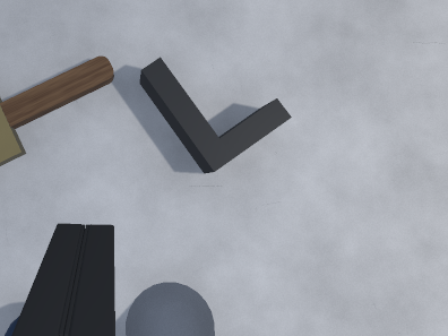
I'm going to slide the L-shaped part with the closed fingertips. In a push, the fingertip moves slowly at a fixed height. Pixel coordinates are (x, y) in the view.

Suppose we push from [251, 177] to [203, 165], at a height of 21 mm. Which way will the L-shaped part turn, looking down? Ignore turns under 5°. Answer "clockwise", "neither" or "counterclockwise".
clockwise
